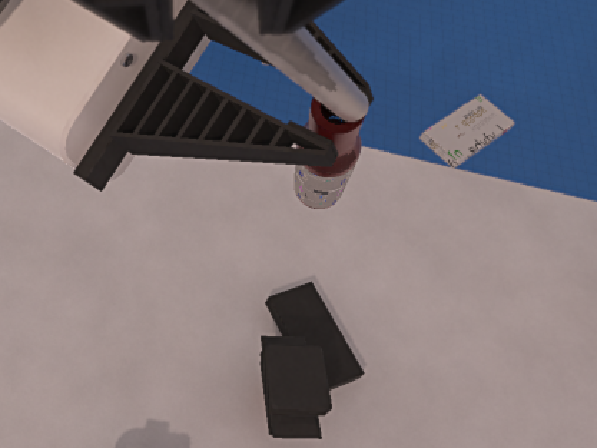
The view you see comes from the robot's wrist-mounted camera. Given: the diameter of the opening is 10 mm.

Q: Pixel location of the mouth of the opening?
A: (338, 107)
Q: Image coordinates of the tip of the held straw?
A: (351, 105)
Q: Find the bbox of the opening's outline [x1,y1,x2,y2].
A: [320, 91, 356, 124]
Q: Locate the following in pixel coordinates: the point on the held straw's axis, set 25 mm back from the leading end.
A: (335, 90)
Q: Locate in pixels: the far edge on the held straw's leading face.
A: (355, 89)
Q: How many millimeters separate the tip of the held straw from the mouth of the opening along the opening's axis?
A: 1 mm
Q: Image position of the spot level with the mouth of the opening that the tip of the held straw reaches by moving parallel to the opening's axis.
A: (351, 106)
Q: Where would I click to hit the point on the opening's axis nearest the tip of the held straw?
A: (338, 106)
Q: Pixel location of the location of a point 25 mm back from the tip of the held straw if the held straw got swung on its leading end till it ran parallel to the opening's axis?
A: (359, 79)
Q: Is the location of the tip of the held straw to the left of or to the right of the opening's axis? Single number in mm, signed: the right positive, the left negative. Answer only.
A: 3
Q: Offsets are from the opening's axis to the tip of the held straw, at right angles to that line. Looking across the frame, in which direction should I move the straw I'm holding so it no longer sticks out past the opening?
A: To the left.
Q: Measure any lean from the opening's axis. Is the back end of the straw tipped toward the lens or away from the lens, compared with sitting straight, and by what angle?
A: Toward the lens, 10°
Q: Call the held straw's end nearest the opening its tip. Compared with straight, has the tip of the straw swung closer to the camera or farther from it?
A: farther
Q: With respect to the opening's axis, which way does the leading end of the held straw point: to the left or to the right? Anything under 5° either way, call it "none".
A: right
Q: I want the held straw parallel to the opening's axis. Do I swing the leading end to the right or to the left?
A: left
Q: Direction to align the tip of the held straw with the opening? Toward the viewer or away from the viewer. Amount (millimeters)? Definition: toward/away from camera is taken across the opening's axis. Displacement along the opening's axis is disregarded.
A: 1 mm toward
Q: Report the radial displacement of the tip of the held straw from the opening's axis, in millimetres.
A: 4
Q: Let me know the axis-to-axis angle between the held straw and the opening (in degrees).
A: 15
